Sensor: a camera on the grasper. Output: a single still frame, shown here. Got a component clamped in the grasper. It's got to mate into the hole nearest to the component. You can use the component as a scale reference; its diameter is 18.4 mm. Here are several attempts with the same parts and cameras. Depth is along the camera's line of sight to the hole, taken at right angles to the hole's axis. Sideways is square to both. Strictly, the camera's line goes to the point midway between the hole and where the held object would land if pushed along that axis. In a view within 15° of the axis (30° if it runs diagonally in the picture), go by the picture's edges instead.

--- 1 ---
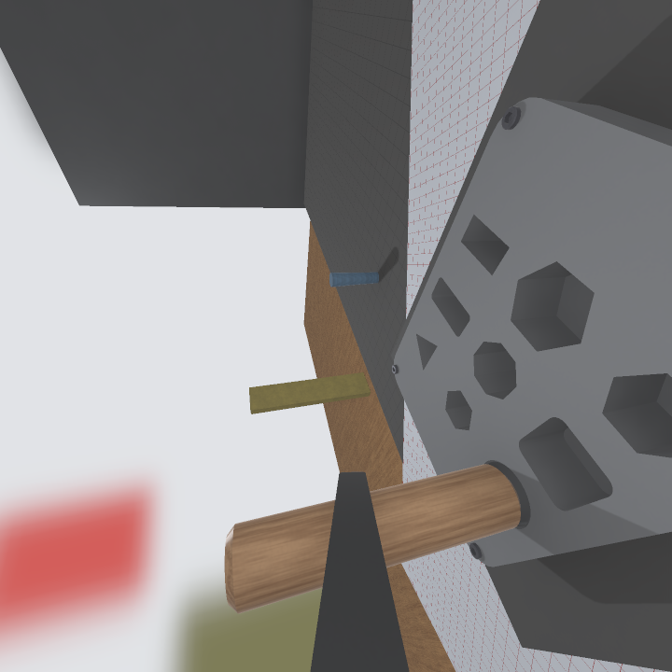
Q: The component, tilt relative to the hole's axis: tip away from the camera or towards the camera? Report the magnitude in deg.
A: 0°

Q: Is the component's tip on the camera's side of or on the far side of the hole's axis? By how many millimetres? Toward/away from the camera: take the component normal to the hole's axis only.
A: 0.0 mm

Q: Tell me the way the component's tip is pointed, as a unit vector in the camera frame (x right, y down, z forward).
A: [0.96, -0.09, 0.25]

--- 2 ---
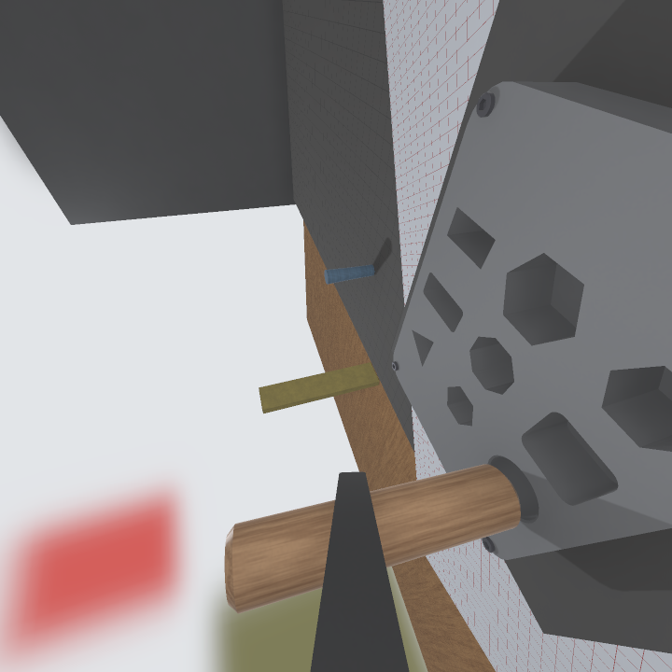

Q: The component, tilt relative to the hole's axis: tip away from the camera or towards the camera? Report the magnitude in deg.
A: 4° away

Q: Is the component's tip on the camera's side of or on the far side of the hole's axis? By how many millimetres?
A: 2.3 mm to the far side

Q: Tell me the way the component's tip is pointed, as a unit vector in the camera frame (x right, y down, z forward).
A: [0.96, -0.09, 0.25]

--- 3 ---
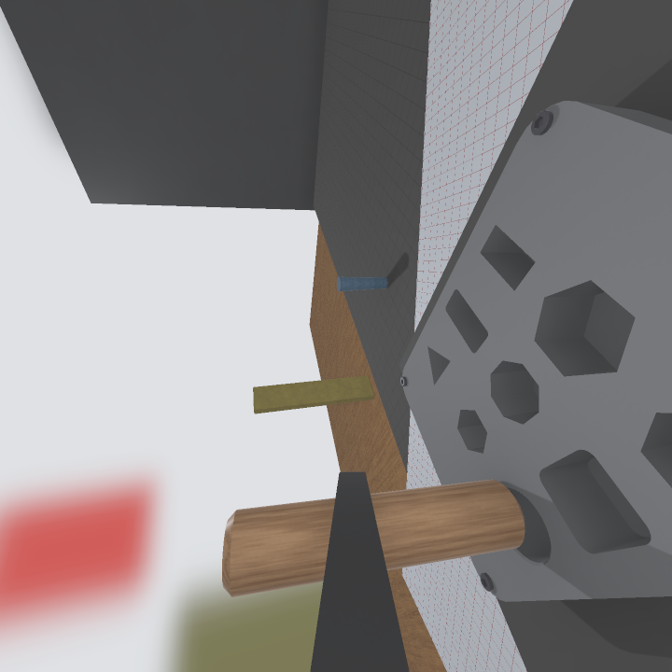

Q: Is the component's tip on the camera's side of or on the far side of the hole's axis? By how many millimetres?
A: 2.6 mm to the far side

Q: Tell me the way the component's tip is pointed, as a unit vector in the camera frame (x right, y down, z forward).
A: [0.98, -0.01, 0.20]

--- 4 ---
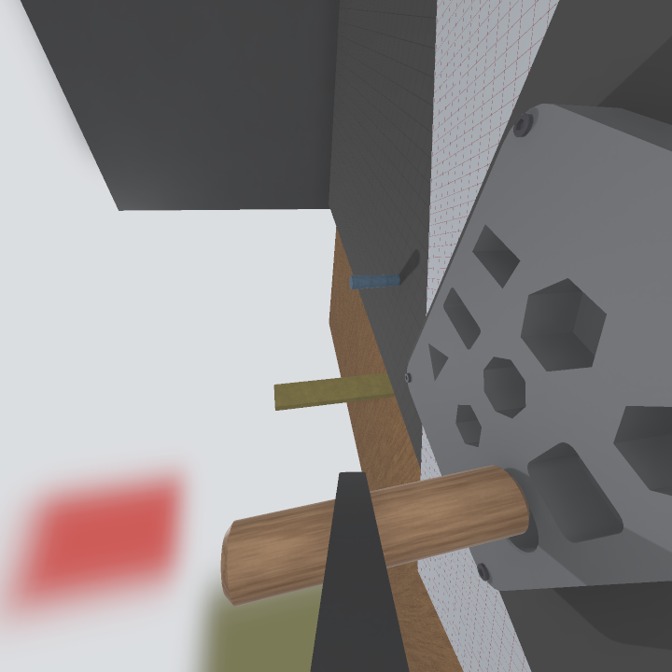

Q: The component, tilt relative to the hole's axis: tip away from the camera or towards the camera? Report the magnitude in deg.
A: 3° towards

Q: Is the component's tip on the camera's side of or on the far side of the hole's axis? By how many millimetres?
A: 4.6 mm to the camera's side

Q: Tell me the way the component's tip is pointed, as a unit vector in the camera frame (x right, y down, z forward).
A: [0.98, -0.13, 0.14]

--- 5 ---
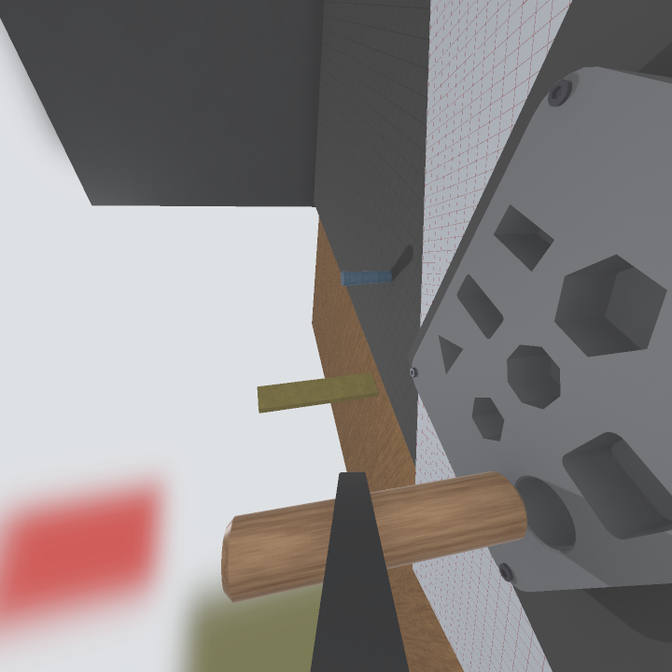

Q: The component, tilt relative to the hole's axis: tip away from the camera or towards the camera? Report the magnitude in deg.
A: 2° towards

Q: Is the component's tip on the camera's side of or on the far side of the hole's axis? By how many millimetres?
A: 5.0 mm to the far side

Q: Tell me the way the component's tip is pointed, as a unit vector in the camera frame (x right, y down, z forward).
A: [0.98, -0.08, 0.17]
